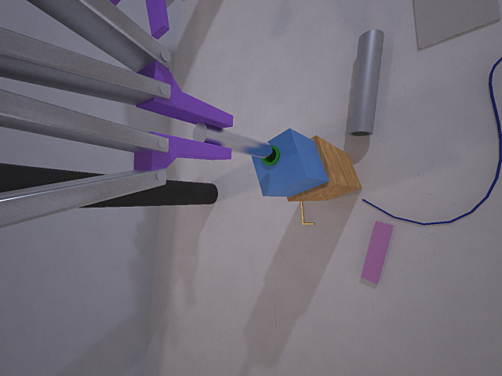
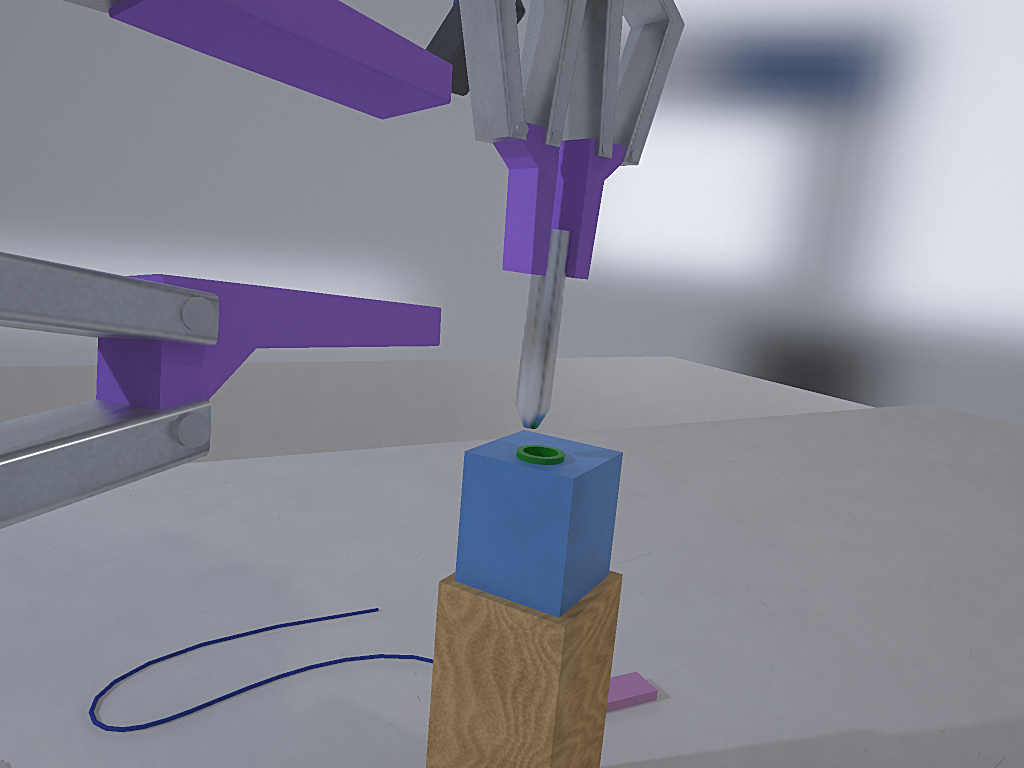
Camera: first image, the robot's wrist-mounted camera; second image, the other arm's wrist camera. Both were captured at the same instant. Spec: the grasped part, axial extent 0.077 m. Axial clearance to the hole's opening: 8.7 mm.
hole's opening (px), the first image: (269, 155)
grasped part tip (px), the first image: (269, 151)
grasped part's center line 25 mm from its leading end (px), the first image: (252, 146)
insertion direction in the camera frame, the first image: [0.62, 0.04, 0.78]
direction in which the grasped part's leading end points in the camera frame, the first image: [0.62, 0.01, 0.78]
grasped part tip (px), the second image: (530, 426)
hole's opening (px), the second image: (540, 451)
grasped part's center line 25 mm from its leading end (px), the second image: (537, 364)
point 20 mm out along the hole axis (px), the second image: (545, 401)
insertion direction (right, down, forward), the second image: [-0.08, 0.98, 0.19]
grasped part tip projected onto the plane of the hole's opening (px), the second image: (528, 448)
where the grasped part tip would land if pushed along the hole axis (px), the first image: (275, 152)
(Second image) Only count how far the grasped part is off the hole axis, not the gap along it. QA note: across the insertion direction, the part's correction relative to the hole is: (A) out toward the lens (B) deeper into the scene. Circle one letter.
A
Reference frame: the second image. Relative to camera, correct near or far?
Near
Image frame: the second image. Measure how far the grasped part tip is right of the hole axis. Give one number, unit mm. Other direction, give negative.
-5.0
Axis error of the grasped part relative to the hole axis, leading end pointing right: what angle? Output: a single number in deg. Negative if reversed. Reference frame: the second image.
-1
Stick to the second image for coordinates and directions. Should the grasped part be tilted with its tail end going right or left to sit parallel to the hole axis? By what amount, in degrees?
left, 1 degree
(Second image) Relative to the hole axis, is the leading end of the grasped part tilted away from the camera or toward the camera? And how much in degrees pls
toward, 1 degree
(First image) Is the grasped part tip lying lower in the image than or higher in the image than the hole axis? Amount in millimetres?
higher, 3.4 mm
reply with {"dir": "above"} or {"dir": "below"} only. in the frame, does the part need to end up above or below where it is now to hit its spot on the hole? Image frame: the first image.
{"dir": "below"}
